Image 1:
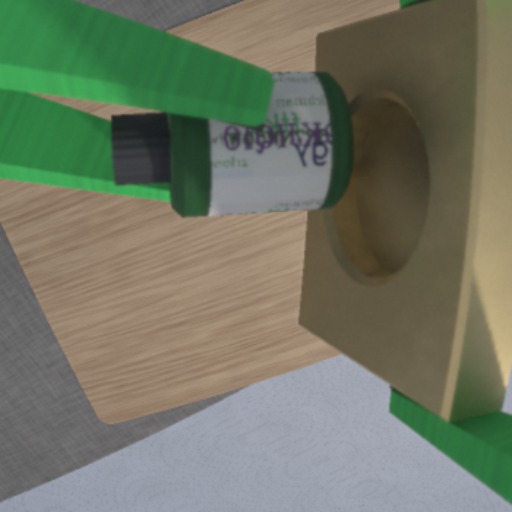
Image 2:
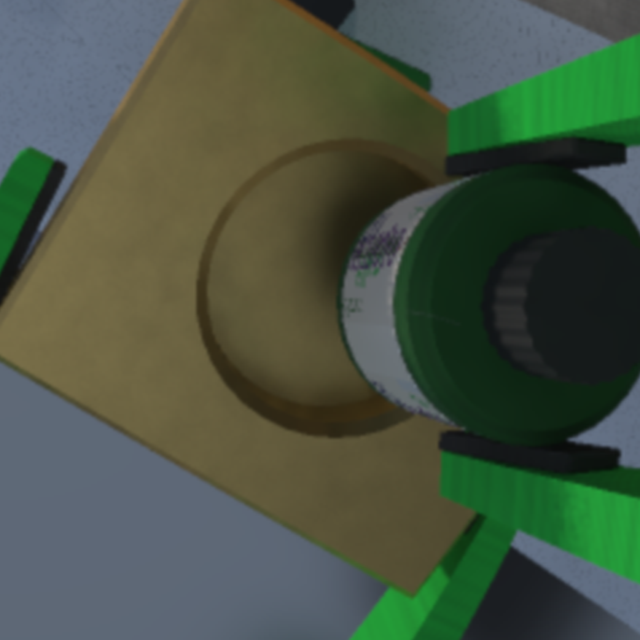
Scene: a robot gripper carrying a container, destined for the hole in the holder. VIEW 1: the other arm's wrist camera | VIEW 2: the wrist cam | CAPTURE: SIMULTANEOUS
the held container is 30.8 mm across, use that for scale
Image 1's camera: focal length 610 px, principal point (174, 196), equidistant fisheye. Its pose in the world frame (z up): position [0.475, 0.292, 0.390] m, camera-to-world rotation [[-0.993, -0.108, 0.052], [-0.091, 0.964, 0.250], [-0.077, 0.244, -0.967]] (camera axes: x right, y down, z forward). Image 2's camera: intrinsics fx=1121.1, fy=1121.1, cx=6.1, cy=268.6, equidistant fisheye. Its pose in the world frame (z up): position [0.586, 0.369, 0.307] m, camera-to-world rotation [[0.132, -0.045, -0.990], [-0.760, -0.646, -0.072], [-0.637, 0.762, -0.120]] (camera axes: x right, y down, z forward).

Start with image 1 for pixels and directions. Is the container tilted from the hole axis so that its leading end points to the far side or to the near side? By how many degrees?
12° to the near side

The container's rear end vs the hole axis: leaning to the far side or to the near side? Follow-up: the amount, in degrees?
12° to the far side

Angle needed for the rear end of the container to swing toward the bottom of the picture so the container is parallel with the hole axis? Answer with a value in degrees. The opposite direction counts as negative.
-6

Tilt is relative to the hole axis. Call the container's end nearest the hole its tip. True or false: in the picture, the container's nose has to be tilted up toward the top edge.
False

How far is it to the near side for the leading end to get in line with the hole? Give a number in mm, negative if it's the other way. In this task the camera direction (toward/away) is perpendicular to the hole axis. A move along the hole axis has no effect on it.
6

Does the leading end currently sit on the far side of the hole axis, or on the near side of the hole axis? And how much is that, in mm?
6 mm to the far side

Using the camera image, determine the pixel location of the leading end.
(333, 139)

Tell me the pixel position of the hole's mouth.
(368, 187)

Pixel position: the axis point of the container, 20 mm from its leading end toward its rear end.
(247, 143)

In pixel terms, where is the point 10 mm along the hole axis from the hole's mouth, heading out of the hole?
(330, 186)

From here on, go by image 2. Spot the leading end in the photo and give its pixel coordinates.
(439, 303)

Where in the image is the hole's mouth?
(347, 292)

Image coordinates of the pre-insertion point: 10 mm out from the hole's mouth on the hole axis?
(363, 309)

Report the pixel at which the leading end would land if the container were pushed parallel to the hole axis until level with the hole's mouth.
(426, 293)

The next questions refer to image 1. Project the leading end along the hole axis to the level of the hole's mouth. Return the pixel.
(357, 141)
